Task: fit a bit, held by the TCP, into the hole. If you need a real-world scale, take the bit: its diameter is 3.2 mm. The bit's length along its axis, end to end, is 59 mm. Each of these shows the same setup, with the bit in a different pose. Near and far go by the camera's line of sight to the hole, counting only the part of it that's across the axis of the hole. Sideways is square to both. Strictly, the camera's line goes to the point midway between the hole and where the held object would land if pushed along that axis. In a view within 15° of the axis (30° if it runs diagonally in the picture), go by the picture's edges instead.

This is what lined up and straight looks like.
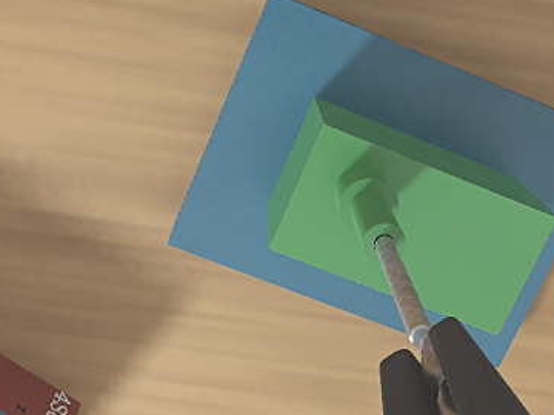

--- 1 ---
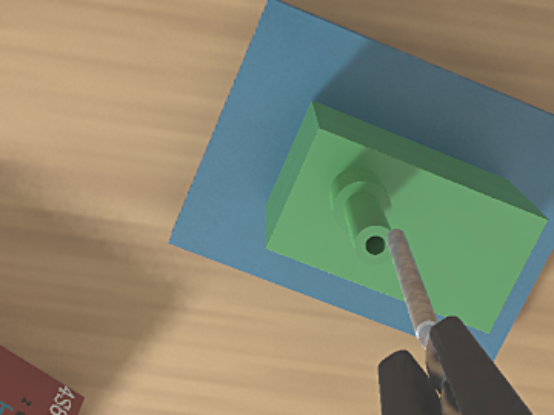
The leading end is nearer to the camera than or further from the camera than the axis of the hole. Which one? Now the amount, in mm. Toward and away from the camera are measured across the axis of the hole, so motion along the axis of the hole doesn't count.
1.9 mm nearer

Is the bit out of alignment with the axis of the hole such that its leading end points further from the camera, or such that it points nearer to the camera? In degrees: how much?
0°
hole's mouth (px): (375, 245)
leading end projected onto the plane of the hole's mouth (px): (391, 227)

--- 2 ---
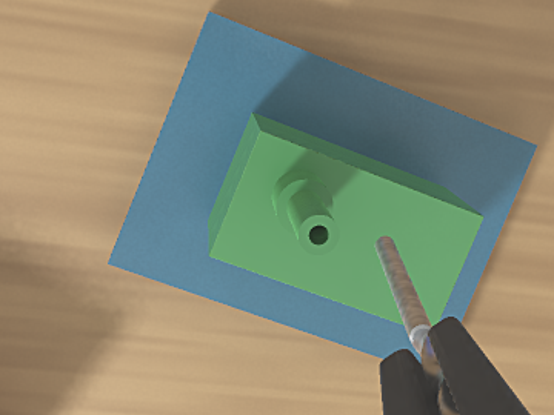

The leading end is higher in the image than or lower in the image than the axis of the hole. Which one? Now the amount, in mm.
0.2 mm higher

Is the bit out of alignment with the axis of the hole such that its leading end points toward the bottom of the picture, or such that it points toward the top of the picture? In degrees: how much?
5° up
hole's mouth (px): (318, 235)
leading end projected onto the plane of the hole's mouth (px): (374, 231)

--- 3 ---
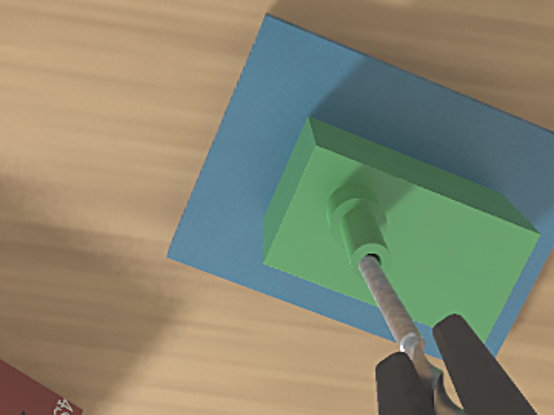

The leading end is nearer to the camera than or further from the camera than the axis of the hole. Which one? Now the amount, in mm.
2.7 mm nearer

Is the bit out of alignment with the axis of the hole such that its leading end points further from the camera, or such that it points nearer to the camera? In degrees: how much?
4° further
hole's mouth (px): (371, 262)
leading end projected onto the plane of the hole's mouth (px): (363, 249)

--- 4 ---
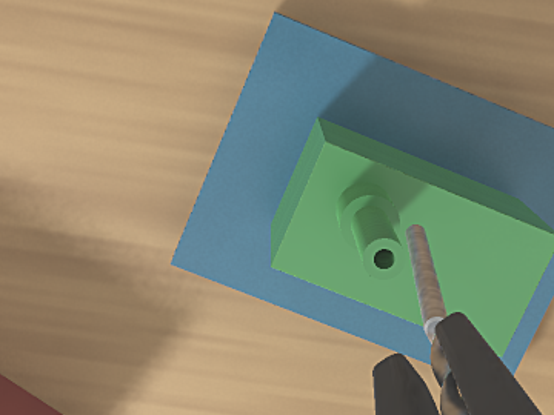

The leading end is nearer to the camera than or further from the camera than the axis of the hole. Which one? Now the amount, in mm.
2.0 mm nearer

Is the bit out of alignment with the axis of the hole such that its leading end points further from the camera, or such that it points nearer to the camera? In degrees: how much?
2° nearer
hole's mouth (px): (384, 259)
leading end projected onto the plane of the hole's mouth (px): (414, 231)

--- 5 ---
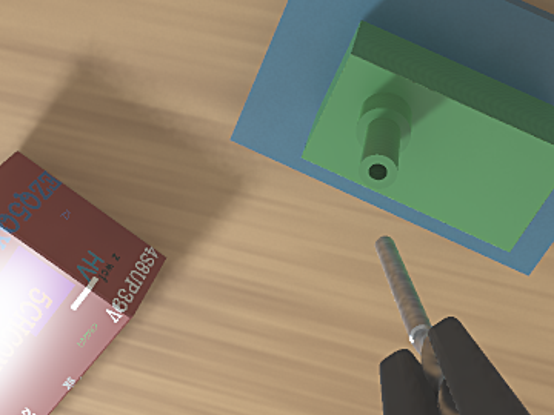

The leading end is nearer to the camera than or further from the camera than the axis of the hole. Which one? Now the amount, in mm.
3.5 mm further

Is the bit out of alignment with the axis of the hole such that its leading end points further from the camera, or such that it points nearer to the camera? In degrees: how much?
12° further
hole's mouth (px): (377, 171)
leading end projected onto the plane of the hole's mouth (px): (389, 190)

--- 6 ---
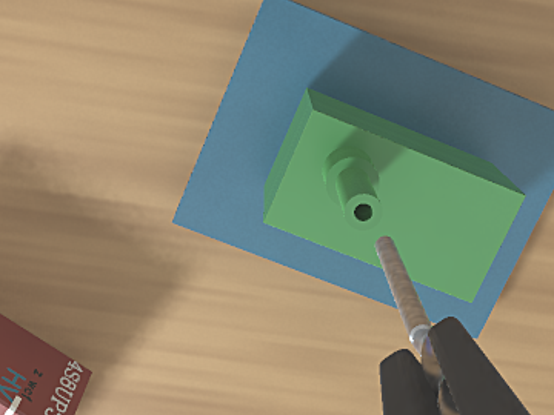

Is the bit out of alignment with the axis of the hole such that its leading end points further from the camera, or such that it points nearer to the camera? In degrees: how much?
1° nearer
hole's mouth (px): (363, 212)
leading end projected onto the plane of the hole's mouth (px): (370, 209)

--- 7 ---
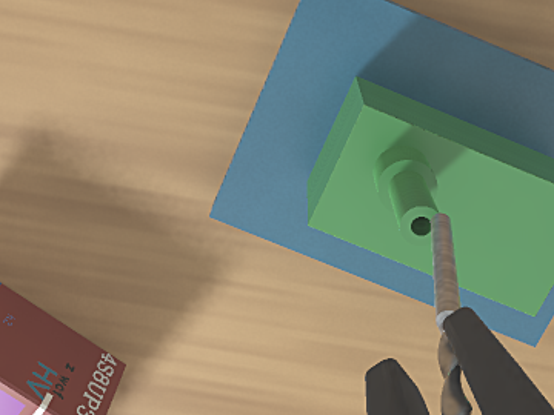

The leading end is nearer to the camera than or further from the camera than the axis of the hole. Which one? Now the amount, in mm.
0.8 mm nearer
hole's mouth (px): (421, 226)
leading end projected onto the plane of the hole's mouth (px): (438, 215)
